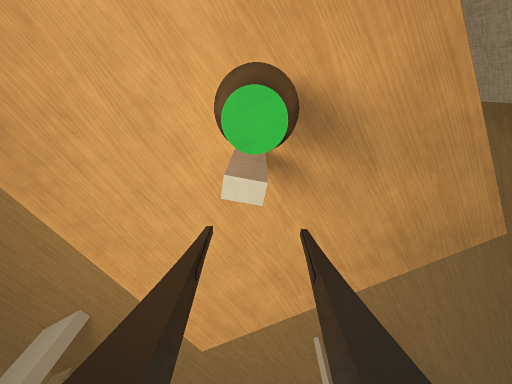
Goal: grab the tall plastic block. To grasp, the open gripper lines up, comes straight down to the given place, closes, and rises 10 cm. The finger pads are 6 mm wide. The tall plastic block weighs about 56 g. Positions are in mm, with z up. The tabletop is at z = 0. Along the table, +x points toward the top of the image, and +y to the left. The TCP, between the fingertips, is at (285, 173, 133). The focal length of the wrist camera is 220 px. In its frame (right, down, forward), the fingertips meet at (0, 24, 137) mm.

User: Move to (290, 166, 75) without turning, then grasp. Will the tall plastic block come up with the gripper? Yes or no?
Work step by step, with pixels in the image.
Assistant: Open fingertips: (234, 184) and (298, 186)
Their height above the table: 75 mm
Way in: a finger hits the tall plastic block at (230, 199).
Answer: No

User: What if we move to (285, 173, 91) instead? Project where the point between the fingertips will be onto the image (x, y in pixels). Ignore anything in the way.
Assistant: (257, 199)

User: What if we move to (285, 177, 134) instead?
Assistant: (251, 231)
